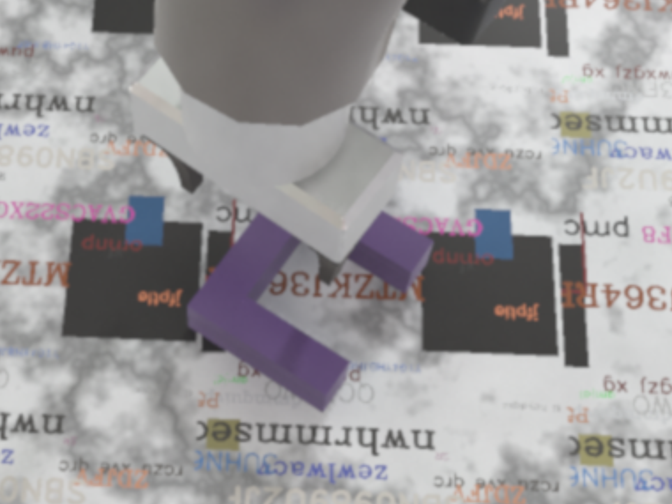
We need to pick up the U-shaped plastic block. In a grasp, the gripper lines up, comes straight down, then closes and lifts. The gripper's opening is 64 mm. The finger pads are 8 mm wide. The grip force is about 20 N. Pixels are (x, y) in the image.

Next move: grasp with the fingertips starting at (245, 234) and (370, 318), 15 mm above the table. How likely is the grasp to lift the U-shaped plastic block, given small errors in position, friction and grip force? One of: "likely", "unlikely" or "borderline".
borderline
